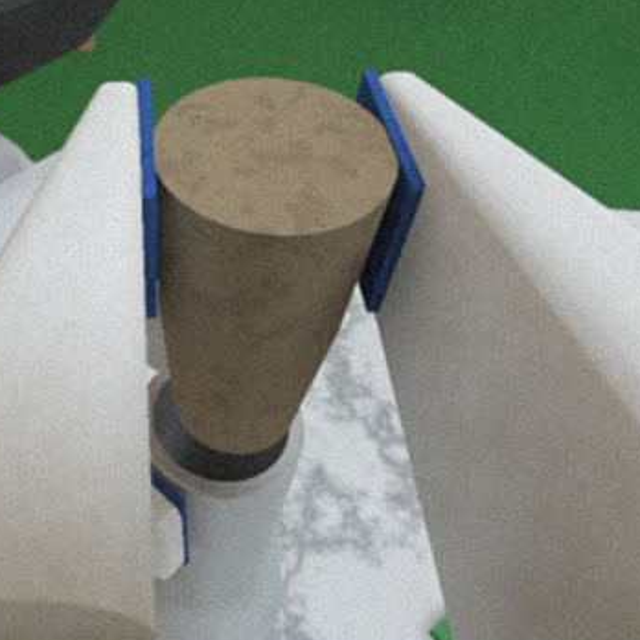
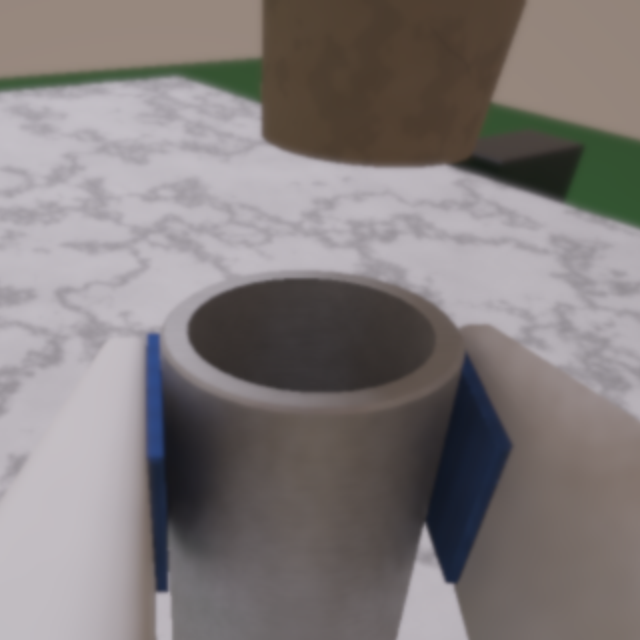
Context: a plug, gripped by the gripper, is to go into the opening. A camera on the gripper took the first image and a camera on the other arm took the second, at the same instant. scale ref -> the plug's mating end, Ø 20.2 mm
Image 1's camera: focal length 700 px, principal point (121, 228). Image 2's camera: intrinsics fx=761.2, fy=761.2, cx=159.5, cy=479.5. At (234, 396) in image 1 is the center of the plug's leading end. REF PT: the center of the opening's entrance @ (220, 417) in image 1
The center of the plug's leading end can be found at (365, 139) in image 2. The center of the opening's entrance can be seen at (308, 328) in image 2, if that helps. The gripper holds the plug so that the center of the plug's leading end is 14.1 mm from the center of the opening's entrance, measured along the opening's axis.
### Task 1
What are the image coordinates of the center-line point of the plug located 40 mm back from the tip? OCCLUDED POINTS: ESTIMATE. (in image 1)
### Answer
(267, 173)
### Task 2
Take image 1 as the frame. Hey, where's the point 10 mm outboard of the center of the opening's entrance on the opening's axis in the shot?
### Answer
(226, 379)
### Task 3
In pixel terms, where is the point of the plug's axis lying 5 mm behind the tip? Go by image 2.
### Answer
(377, 66)
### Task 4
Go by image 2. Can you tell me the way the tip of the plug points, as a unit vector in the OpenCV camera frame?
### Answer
[-0.03, 0.80, 0.61]
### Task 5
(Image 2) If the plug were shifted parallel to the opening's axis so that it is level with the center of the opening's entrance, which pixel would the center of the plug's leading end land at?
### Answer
(344, 306)
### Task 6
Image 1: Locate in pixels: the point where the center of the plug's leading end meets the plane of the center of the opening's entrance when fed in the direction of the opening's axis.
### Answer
(224, 450)
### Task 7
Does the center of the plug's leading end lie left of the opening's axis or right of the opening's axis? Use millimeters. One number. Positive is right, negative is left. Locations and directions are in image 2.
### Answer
3
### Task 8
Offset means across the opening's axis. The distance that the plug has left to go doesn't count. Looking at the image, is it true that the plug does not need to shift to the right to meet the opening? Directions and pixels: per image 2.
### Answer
Yes
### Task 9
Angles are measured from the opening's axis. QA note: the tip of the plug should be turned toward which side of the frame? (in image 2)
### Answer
Right
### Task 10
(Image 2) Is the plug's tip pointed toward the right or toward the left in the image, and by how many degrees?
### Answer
Toward the left, 3°
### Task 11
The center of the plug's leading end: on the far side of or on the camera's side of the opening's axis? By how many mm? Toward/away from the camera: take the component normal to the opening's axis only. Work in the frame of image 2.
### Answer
far side, 5 mm
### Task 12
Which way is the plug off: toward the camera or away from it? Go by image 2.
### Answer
Away from the camera, 5 mm.
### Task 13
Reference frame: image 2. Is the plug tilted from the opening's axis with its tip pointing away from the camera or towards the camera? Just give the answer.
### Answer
towards
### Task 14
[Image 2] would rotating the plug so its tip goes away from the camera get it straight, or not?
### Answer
yes
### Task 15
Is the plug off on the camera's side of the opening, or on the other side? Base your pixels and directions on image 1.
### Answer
the camera's side
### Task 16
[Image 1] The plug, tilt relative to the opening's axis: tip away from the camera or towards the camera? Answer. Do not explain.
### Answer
away
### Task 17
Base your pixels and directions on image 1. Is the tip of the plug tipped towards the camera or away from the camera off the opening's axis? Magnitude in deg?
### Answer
away, 4°
